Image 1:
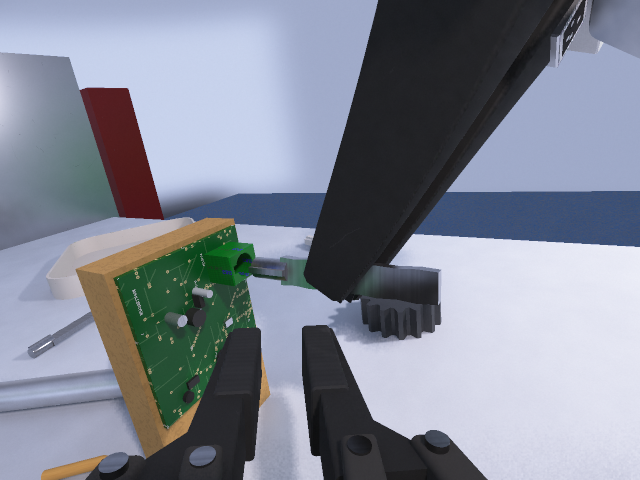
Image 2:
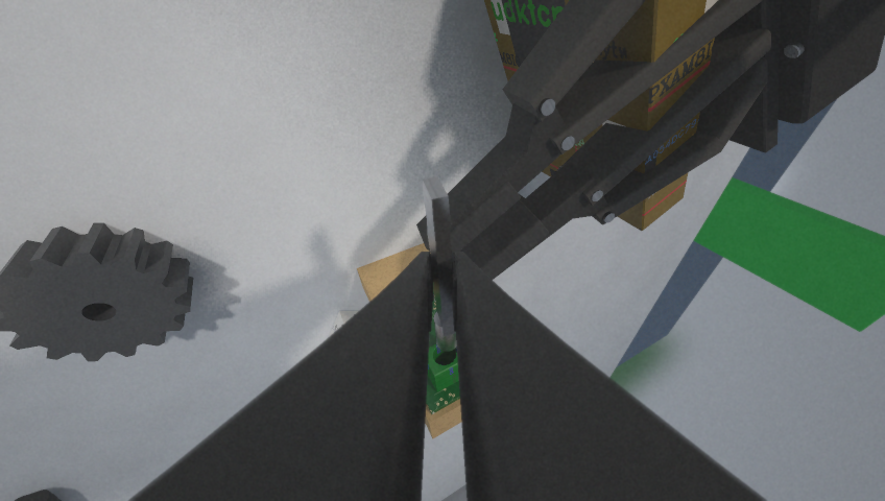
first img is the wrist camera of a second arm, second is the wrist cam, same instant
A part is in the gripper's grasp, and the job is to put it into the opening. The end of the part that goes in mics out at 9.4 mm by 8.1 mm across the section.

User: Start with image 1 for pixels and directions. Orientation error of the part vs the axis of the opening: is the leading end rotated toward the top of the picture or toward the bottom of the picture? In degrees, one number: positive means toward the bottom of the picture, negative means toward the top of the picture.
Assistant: 1
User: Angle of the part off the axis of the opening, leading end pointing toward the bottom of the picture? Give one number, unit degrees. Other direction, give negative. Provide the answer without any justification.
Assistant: 1
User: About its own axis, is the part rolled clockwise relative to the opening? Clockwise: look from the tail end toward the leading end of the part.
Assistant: yes
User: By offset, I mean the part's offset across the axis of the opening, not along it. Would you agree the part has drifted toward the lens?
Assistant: Yes
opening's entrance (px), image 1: (244, 264)
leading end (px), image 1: (257, 267)
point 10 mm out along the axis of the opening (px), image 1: (264, 266)
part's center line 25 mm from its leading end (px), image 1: (312, 273)
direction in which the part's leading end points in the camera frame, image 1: [-0.86, -0.04, 0.51]
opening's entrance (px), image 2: (444, 354)
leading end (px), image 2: (447, 342)
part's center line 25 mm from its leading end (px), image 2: (443, 301)
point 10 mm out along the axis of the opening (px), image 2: (442, 340)
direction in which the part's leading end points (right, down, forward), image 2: [0.05, 0.74, 0.67]
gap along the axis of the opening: 7.8 mm
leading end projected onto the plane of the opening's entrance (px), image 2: (448, 353)
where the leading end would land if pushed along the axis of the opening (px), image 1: (242, 265)
